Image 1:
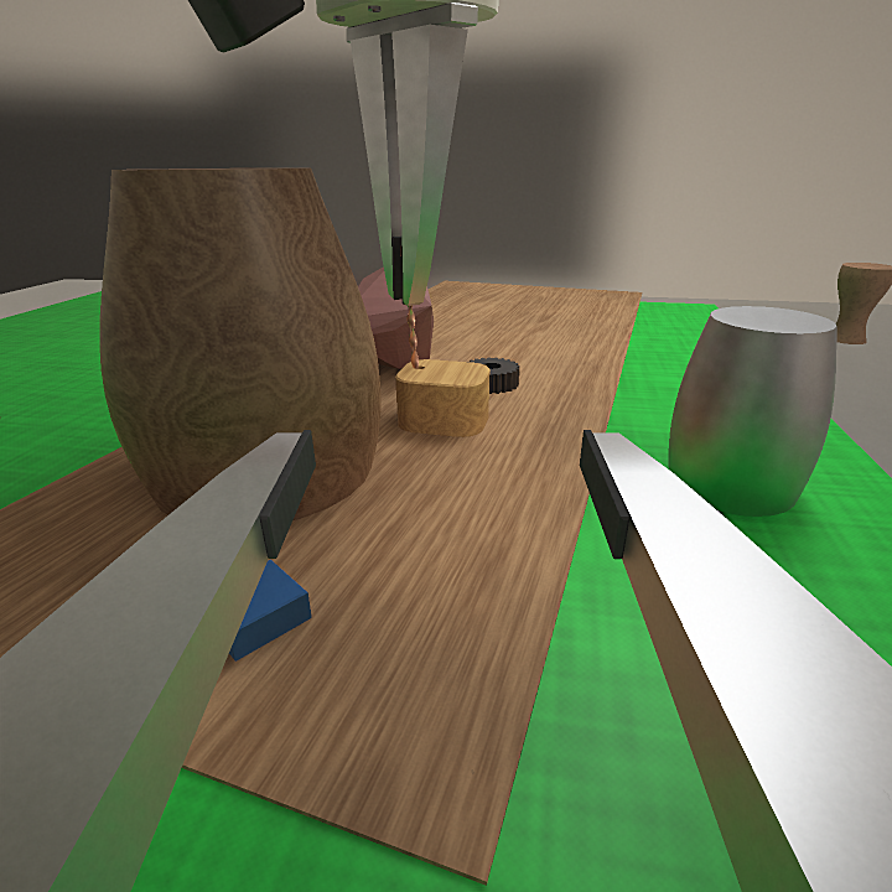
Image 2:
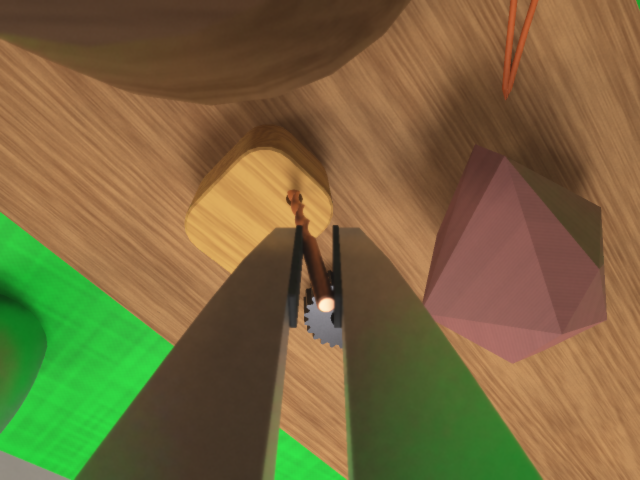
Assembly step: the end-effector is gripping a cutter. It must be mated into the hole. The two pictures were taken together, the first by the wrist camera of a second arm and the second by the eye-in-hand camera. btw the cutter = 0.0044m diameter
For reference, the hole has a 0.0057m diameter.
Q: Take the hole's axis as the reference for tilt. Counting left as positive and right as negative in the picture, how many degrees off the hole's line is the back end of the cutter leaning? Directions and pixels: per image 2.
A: -6°
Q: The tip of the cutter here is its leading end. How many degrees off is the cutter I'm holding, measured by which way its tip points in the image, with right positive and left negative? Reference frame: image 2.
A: -6°
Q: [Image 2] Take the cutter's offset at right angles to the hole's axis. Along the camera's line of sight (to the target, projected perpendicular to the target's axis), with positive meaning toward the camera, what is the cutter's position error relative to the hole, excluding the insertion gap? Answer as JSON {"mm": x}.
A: {"mm": 2.6}
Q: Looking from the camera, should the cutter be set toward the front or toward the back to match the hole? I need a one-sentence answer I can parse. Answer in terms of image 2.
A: It should be set toward the back.
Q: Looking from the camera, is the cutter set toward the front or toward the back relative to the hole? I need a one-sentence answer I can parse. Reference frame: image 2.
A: It is set toward the front.
